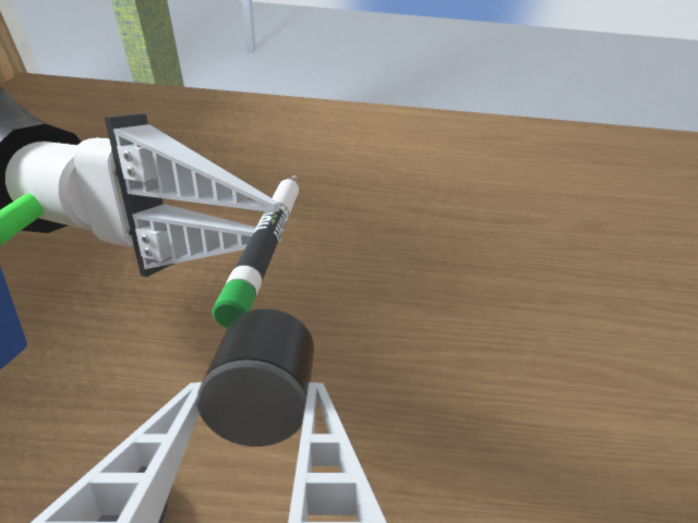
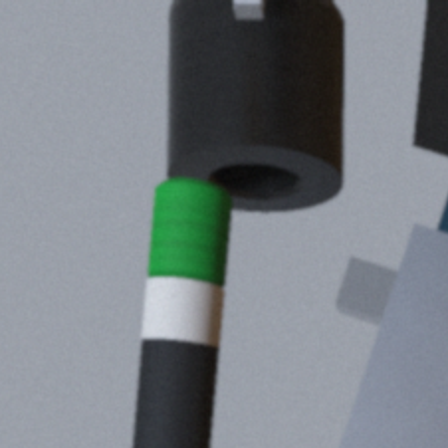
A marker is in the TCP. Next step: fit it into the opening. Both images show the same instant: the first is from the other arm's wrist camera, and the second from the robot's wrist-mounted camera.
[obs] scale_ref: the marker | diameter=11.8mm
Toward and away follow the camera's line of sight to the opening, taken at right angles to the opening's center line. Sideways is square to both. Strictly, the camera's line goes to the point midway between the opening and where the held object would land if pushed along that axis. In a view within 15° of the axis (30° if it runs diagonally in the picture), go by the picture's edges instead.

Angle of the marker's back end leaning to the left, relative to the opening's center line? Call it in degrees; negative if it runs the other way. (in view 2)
4
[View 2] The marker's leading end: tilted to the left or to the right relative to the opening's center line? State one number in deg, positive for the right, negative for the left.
4
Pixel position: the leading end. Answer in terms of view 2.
(194, 189)
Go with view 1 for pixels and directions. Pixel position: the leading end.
(228, 316)
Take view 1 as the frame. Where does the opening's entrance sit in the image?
(268, 347)
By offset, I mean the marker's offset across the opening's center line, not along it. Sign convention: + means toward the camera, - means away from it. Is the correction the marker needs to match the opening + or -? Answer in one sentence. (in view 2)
The correction is -.
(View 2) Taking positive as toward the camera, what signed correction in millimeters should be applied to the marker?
-12.7 mm
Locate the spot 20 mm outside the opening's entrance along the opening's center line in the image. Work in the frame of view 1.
(278, 315)
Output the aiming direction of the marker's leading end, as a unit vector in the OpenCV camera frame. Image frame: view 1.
[-0.04, 0.49, -0.87]
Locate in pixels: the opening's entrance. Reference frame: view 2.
(256, 182)
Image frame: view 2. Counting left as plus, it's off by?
9.7 mm
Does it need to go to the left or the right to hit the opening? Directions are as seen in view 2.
right
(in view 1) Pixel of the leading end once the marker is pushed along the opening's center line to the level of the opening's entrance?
(223, 327)
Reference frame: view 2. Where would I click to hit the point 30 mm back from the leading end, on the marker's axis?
(177, 387)
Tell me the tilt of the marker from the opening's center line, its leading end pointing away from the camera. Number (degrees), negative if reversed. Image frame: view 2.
-3
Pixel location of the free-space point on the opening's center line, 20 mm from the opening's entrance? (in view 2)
(254, 300)
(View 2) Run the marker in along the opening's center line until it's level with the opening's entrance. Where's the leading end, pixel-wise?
(195, 147)
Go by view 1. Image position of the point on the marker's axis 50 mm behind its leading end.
(261, 246)
